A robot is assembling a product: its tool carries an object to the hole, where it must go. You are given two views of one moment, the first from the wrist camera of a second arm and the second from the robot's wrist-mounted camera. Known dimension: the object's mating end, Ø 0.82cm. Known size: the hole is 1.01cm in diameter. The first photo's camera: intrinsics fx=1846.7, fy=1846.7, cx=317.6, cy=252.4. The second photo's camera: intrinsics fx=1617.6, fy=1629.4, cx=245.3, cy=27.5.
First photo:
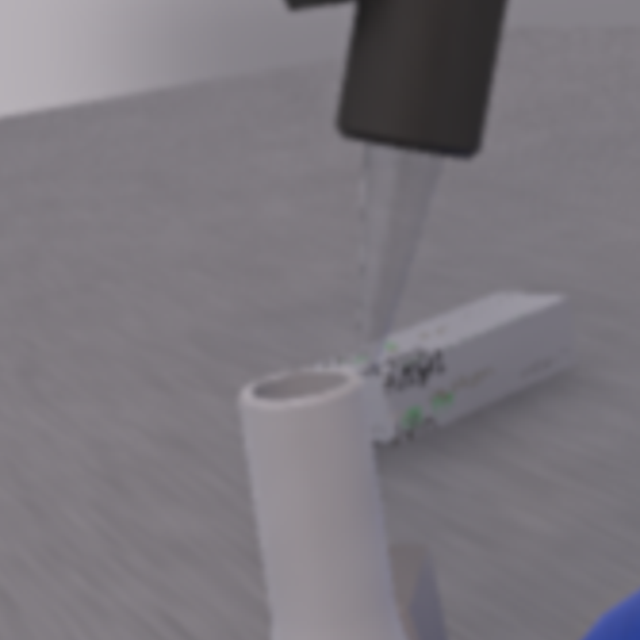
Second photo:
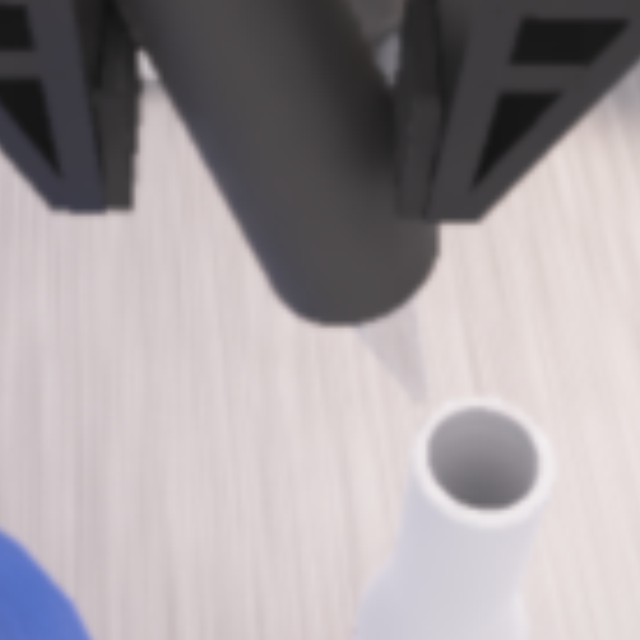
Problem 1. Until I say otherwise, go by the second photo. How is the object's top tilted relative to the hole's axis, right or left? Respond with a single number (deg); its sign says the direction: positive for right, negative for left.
-18
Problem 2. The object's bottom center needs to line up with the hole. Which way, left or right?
Right
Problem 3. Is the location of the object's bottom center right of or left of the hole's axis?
Left
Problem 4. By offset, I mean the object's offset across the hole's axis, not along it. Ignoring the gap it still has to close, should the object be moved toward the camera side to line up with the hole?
Yes
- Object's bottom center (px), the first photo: (365, 374)
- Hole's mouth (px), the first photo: (300, 385)
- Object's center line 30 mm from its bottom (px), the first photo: (419, 70)
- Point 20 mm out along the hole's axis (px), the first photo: (271, 189)
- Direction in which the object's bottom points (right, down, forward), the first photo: [-0.17, 0.98, 0.08]
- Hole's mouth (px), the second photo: (483, 457)
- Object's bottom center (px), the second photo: (421, 396)
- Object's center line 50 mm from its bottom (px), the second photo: (250, 28)
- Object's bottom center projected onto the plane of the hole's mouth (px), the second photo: (420, 402)
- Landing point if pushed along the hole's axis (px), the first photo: (367, 384)
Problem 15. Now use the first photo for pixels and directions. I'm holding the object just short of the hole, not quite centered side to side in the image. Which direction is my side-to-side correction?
Leftward.
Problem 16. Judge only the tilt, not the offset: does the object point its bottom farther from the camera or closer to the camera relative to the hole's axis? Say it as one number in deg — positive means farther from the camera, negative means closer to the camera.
-6
